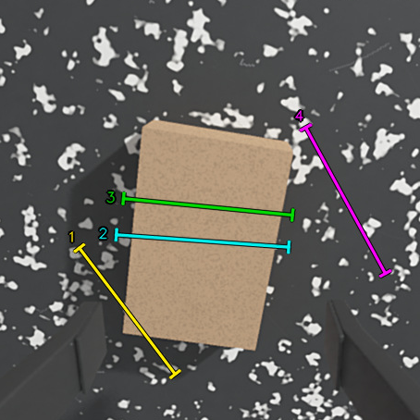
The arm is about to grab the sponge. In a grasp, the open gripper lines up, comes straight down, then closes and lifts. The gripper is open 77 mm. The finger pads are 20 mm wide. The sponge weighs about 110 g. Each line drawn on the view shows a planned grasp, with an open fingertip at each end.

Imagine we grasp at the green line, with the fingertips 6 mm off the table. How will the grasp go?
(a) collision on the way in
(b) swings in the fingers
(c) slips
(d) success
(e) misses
d
